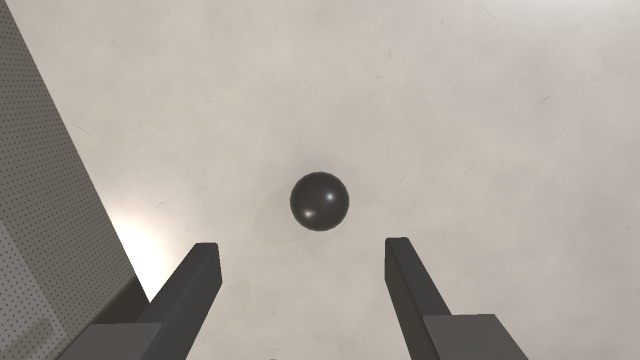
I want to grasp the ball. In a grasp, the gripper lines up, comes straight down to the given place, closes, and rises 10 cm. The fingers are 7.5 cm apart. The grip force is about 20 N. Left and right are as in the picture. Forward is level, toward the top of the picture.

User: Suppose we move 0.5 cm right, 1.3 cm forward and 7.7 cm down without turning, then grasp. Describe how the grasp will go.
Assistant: It's held firmly, and lifts cleanly.
